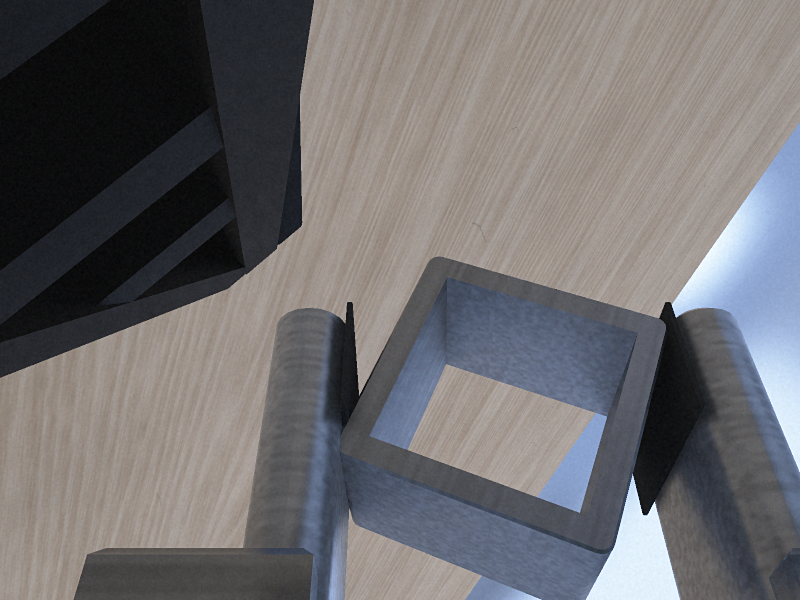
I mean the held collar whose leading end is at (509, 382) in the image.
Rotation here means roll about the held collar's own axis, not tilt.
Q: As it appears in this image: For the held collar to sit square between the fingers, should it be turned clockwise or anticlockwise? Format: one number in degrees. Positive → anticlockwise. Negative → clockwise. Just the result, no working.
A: 23
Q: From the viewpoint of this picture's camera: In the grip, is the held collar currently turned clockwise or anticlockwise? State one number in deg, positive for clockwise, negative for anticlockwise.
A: 23
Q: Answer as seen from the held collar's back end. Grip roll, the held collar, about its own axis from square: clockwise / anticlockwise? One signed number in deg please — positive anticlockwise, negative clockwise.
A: 23
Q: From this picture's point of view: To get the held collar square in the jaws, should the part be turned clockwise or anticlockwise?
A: Anticlockwise
